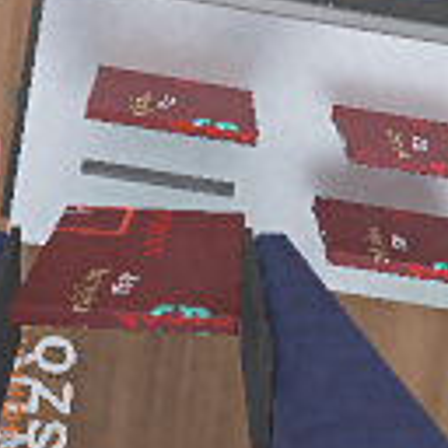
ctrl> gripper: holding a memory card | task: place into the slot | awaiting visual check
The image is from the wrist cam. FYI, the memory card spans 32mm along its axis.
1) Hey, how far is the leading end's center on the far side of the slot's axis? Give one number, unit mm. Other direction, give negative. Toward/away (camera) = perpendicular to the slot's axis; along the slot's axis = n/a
-4
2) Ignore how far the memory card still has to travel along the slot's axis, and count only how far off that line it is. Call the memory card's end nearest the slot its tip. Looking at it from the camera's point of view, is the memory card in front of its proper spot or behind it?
front
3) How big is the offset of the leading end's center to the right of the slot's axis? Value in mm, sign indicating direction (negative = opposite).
0
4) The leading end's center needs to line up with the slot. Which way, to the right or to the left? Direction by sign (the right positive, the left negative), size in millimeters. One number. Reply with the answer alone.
0
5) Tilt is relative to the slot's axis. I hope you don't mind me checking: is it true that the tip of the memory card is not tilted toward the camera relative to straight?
Yes
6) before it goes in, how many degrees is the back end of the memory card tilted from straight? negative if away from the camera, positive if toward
+3.6°
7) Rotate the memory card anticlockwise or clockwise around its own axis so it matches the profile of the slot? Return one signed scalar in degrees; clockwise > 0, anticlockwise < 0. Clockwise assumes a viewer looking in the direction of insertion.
8.5
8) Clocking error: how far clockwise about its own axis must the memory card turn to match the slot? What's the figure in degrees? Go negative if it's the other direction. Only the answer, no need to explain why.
8.5
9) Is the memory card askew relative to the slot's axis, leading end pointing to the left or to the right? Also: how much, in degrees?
4.3° right
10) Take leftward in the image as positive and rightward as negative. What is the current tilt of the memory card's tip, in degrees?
-4.3°
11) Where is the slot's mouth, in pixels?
[158, 178]
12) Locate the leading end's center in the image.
[156, 215]
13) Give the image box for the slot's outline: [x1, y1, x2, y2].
[79, 158, 235, 198]
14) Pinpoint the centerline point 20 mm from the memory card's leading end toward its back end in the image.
[137, 275]
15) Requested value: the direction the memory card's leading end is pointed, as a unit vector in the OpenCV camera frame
[0.04, -0.09, 0.99]
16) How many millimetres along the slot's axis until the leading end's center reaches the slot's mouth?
24 mm
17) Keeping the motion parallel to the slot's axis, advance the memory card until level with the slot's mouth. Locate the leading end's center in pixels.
[162, 153]
